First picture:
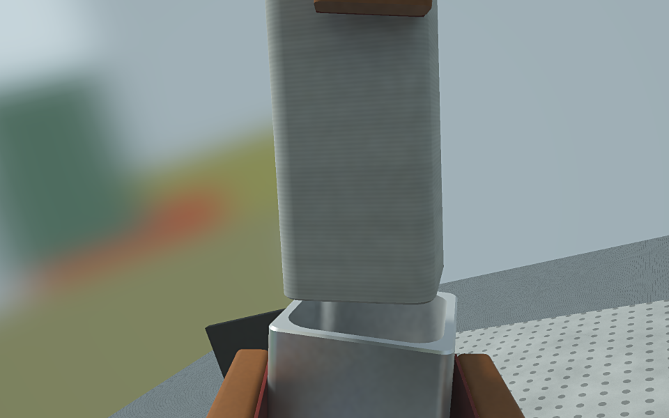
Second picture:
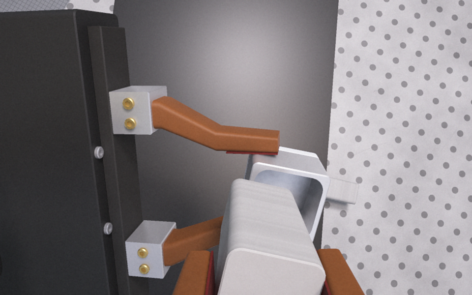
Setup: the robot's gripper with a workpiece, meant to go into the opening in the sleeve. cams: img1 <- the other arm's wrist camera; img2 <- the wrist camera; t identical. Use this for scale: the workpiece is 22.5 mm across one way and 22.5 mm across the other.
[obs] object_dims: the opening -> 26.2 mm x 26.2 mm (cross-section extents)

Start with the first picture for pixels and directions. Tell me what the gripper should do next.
Tilt the workpiece's back end 5 degrees right, pivoting on its tip. Move the workpiece 11 mm farther from the camera. Then guide it straight in.
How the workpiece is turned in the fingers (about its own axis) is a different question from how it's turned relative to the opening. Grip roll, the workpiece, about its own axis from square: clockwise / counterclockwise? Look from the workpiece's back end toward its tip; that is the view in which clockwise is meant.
Clockwise
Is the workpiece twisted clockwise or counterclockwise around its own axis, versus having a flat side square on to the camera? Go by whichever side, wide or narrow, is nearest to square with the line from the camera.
Clockwise
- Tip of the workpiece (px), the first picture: (368,280)
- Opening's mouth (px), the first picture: (372,308)
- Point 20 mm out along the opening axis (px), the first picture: (378,199)
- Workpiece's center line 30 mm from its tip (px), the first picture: (360,89)
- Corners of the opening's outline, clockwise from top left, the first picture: (321,280), (448,295), (442,347), (279,324)
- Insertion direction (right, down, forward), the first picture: [-0.04, 0.99, 0.15]
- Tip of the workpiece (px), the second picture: (256,212)
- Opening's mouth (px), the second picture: (283,205)
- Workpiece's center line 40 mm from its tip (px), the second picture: (263,271)
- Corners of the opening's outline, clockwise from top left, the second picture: (257,167), (326,180), (308,241), (243,229)
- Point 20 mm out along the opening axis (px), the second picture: (290,232)
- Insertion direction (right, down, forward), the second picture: [0.02, -0.29, 0.96]
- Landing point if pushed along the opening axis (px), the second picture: (255,202)
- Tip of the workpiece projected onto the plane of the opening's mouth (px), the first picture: (366,330)
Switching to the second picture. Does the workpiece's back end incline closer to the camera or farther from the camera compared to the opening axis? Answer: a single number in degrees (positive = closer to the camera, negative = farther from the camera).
5
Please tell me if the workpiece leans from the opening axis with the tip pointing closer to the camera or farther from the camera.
Farther
